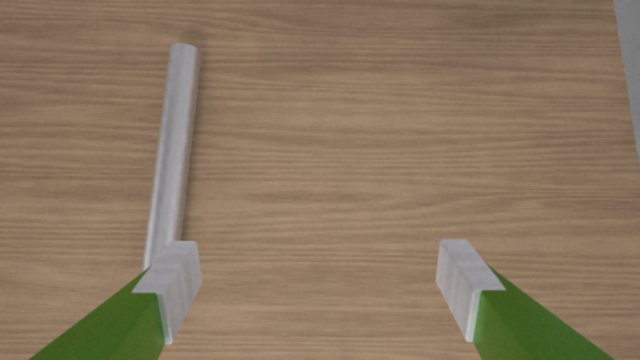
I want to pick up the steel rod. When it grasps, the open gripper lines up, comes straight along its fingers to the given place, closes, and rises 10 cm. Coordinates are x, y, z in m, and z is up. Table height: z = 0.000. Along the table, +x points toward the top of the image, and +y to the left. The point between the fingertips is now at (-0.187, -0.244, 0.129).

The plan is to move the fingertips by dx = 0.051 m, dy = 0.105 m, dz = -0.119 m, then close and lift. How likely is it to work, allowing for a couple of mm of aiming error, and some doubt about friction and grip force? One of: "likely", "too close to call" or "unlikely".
likely

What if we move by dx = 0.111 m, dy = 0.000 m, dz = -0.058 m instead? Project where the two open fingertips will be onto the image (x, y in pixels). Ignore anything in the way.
(244, 59) and (393, 58)

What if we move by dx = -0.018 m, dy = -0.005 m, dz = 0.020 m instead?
(191, 325) and (478, 323)

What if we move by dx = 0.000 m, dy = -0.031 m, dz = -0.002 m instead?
(286, 262) and (520, 261)

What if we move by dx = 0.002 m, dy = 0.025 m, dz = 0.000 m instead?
(131, 256) and (368, 254)
